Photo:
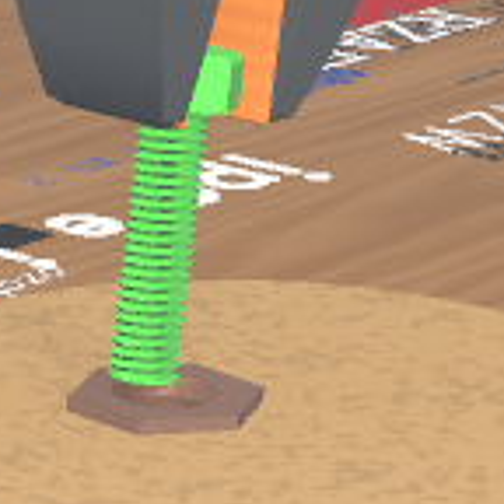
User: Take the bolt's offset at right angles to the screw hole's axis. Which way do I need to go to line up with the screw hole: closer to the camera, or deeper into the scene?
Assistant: Closer to the camera.

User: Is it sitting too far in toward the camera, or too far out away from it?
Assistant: Too far out away from it

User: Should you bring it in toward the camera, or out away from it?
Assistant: In toward the camera

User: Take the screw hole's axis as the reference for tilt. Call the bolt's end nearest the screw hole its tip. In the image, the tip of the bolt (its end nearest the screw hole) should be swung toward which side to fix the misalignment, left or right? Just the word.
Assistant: right

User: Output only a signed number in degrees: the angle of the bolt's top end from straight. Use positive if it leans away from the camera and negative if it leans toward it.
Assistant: 6.2

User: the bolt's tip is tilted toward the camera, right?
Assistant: yes

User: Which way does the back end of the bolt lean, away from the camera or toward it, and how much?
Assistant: Away from the camera, 6.2 degrees.

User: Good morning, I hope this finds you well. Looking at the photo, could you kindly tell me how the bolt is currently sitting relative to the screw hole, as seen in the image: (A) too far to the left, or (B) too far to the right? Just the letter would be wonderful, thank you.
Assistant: A
